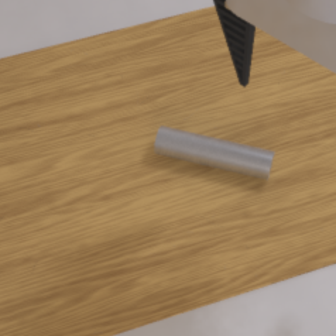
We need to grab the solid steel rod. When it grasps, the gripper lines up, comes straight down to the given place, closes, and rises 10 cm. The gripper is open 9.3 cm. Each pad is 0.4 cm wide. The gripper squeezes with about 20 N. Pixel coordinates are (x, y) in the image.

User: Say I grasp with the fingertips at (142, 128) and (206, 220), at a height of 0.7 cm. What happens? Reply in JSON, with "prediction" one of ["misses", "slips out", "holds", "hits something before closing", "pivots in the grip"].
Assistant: {"prediction": "slips out"}
